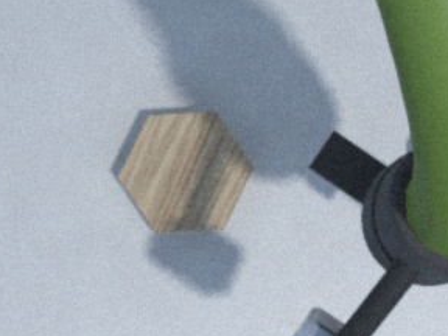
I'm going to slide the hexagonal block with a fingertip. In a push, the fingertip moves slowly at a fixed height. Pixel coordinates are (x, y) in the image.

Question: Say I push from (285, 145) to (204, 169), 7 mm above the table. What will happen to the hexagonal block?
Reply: It slides along with almost no turn.
